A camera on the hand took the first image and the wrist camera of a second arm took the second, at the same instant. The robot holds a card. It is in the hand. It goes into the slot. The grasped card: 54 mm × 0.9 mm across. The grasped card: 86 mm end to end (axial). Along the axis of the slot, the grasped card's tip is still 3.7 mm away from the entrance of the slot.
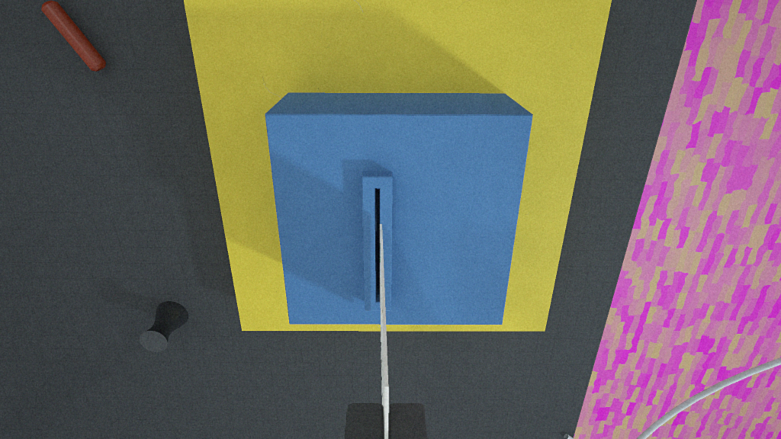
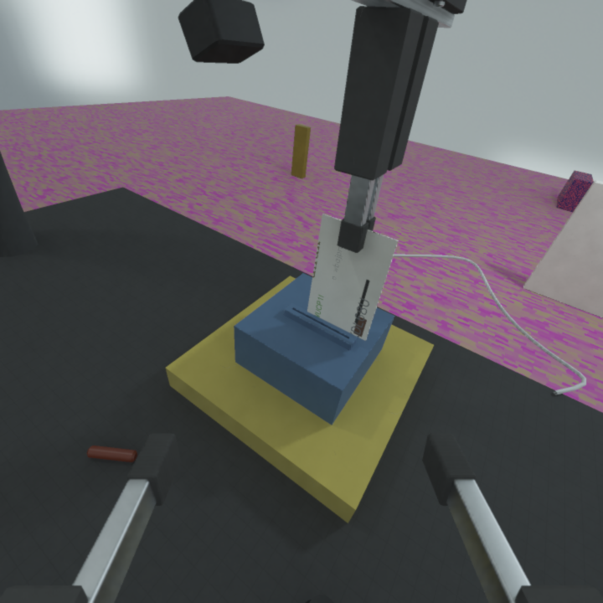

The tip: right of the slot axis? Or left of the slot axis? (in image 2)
right
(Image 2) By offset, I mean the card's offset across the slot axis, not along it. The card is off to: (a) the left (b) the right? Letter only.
b
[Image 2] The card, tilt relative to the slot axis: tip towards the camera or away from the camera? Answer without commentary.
towards
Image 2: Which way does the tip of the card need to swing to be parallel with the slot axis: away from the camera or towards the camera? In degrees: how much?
1.6 degrees away
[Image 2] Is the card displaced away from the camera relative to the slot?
No
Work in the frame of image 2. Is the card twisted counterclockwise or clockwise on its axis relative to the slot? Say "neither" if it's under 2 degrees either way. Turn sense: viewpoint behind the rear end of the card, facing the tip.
neither
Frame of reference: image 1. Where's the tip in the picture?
[381, 280]
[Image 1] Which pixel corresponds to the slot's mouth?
[377, 249]
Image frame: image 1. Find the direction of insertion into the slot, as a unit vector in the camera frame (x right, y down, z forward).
[0.00, -0.44, 0.90]
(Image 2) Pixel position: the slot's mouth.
[319, 322]
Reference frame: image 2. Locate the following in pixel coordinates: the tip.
[335, 325]
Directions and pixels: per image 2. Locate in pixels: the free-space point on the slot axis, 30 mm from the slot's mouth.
[325, 293]
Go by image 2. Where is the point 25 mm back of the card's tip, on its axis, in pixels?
[341, 301]
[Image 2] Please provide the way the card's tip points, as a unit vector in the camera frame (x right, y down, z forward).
[-0.11, 0.79, 0.61]
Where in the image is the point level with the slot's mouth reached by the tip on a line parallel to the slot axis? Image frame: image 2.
[334, 328]
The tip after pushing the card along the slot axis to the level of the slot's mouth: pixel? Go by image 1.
[381, 275]
